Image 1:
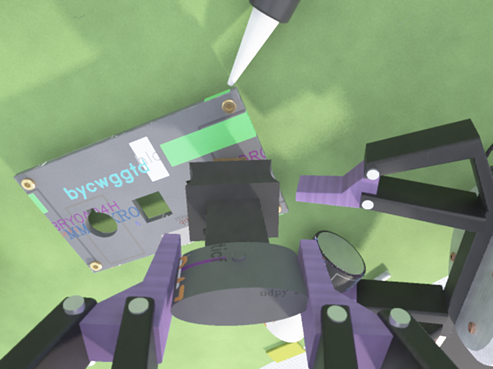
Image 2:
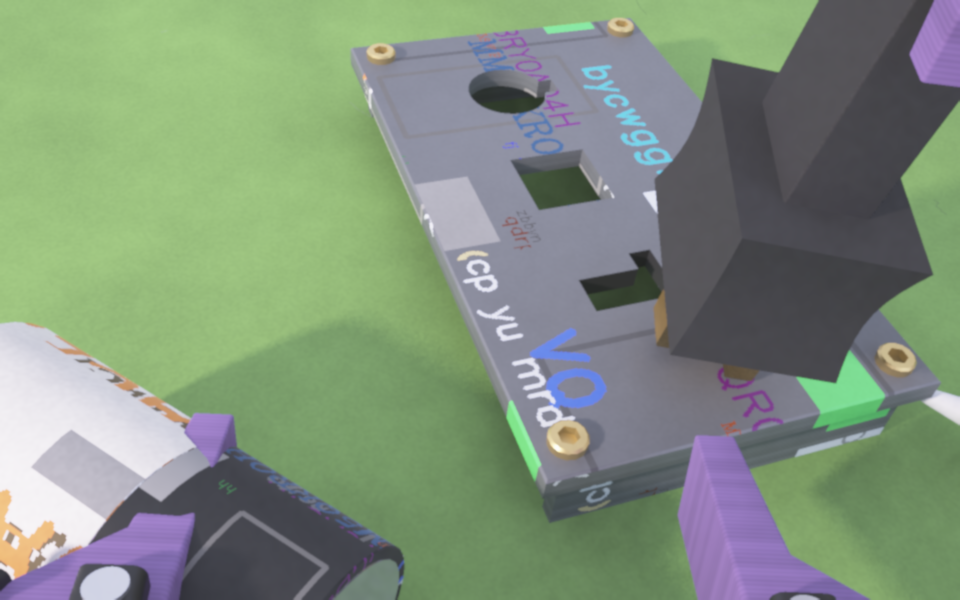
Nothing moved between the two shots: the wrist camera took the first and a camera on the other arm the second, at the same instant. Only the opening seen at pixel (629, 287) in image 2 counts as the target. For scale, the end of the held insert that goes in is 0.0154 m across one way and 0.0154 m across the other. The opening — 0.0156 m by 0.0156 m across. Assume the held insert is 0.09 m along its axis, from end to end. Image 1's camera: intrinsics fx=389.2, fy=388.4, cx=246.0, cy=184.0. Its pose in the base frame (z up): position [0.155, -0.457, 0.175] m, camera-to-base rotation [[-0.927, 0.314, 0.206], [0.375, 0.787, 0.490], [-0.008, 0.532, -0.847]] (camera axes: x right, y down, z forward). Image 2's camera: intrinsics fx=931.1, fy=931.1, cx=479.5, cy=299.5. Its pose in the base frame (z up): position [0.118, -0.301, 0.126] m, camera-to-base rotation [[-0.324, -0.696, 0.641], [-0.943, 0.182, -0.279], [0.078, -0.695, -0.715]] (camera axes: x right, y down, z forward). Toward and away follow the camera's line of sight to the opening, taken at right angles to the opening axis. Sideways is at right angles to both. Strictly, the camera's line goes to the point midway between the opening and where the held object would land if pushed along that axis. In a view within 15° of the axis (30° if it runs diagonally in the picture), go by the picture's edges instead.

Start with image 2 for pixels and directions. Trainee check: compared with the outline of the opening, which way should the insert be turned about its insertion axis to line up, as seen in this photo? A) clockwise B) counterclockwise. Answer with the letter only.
B

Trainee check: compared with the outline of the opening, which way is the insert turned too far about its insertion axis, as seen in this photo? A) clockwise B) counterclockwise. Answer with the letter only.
A

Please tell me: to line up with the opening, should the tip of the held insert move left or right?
left

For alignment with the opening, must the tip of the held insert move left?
yes

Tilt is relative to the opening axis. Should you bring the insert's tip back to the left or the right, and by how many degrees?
The right, 8°

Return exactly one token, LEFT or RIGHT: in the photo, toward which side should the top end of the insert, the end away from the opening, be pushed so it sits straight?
LEFT

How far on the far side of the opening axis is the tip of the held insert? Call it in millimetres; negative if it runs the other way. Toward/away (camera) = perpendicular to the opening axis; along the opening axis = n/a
-8.0

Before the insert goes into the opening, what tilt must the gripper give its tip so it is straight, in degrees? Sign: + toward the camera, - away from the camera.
+2°

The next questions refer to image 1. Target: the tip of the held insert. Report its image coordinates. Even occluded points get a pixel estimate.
(230, 172)

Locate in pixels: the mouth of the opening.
(207, 188)

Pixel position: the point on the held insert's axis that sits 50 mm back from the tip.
(234, 227)

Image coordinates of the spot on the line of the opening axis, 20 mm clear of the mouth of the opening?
(202, 213)

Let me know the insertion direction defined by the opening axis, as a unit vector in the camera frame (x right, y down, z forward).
[0.01, -0.53, 0.85]

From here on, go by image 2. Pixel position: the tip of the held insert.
(698, 336)

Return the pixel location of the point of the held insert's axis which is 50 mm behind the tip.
(856, 91)

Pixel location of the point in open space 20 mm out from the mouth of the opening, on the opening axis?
(653, 196)

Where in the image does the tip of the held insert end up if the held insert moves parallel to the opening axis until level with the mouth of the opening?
(696, 343)

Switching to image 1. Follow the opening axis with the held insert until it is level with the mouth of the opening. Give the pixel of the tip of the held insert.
(230, 170)
